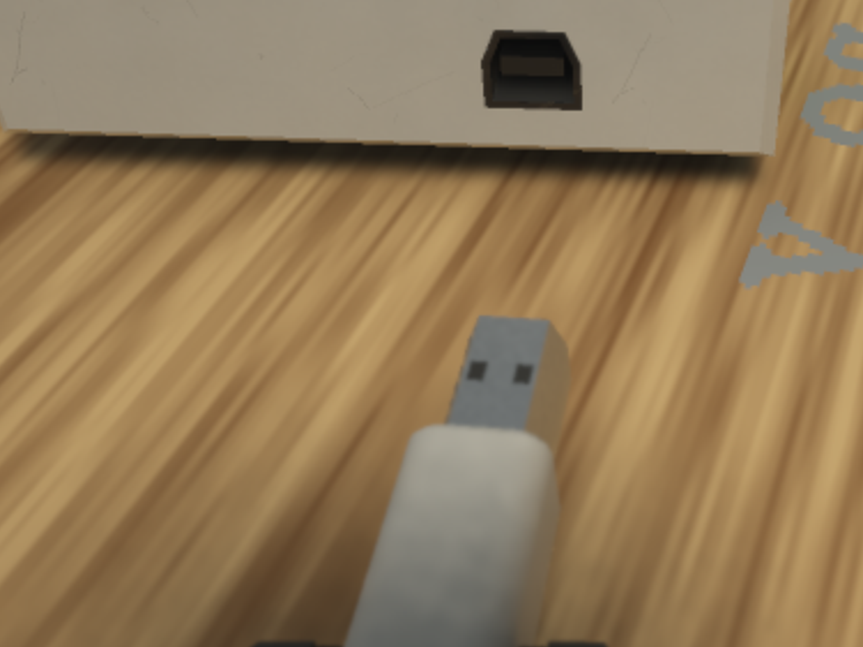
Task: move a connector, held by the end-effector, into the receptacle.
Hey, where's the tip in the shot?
x=519, y=345
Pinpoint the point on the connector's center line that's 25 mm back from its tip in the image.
x=446, y=637
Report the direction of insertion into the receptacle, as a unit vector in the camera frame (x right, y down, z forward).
[0.00, -0.64, 0.77]
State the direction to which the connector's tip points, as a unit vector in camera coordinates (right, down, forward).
[0.09, -0.69, 0.72]
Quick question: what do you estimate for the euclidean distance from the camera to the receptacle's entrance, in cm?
12.6 cm
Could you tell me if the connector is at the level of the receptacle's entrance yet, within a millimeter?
no
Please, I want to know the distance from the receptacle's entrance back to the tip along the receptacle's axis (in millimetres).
34.9 mm
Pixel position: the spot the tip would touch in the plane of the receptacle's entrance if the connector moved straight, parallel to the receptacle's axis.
x=557, y=97
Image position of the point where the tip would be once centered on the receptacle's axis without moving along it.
x=486, y=315
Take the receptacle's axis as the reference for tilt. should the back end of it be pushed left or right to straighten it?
right
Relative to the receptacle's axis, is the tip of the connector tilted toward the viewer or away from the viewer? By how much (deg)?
toward, 5.3°
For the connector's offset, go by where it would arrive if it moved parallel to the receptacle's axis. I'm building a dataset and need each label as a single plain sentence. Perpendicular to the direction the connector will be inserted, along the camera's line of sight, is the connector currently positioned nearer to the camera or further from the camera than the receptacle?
It is positioned further from the camera.
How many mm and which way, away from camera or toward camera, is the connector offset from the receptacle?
2.7 mm away from the camera.
